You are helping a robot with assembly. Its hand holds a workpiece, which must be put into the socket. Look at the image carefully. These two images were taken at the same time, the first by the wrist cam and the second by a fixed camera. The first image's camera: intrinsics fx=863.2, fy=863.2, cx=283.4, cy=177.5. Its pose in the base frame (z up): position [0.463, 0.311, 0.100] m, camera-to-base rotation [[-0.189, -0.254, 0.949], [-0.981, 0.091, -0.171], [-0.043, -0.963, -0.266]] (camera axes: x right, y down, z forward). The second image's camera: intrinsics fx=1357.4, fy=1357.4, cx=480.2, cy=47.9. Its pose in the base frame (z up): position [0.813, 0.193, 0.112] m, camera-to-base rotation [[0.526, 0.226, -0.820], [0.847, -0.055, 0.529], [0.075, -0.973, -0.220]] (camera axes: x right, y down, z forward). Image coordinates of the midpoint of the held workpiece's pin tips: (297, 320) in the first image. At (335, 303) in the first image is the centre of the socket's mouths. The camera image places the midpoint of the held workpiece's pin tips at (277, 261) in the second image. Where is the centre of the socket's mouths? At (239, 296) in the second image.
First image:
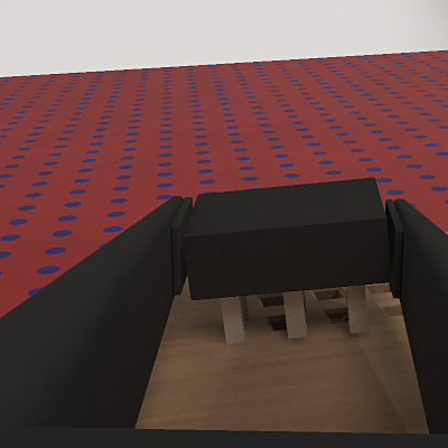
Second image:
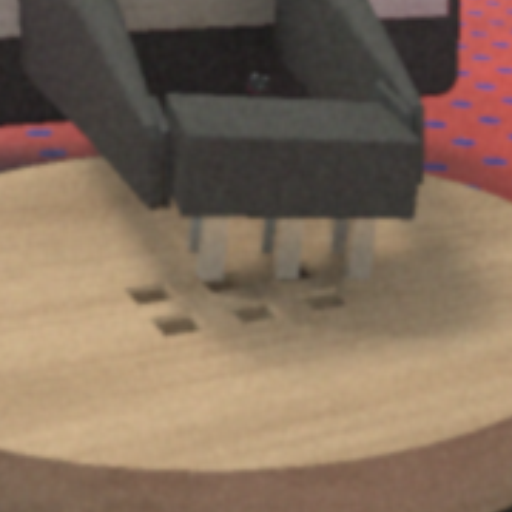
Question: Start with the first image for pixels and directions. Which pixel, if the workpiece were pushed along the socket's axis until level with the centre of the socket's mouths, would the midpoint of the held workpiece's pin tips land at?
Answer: (297, 325)
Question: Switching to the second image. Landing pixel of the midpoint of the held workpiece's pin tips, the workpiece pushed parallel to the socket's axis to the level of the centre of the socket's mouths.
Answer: (276, 268)
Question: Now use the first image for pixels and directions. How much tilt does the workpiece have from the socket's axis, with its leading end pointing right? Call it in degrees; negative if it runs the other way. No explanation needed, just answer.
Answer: 4
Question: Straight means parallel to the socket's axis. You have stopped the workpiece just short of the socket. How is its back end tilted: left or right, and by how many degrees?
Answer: Left, 4°
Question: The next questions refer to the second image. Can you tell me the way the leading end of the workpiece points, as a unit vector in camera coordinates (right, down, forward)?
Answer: [-0.13, 0.97, 0.18]
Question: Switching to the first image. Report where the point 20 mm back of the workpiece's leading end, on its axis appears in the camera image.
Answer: (287, 226)
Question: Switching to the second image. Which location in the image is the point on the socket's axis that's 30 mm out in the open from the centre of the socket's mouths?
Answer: (246, 111)
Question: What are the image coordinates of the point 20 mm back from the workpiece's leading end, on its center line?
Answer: (289, 145)
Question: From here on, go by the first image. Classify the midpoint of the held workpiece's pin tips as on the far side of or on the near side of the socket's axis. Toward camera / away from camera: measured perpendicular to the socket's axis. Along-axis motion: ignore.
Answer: Near side
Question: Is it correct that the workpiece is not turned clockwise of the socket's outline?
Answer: No
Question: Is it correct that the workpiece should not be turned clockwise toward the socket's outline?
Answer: Yes
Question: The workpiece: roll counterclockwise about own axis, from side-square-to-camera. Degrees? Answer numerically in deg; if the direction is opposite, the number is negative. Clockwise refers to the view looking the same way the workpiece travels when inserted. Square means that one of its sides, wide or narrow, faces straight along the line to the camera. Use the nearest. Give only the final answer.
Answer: -3
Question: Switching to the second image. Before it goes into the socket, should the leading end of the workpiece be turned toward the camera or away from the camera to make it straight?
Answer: away
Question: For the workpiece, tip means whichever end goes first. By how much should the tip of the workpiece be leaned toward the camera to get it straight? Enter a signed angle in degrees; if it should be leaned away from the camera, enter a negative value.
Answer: -2°
